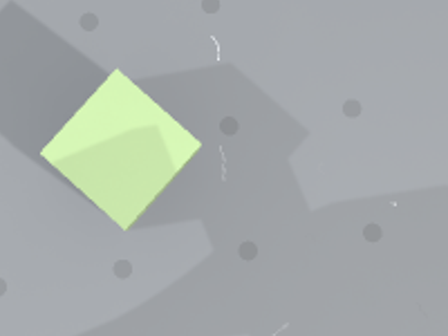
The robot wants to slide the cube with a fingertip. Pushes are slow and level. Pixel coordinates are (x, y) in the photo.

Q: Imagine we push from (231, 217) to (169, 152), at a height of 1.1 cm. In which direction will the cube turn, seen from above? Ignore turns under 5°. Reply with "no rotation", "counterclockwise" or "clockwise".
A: counterclockwise
